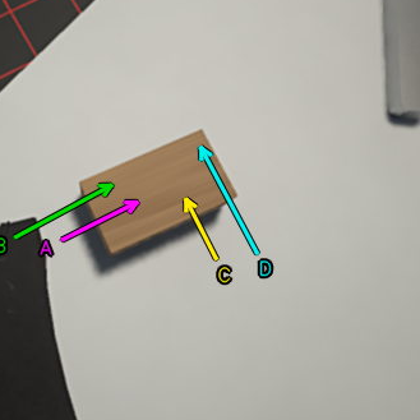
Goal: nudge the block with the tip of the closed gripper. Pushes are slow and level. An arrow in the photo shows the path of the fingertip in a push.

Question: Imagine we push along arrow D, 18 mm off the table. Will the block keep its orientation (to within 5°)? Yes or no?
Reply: No
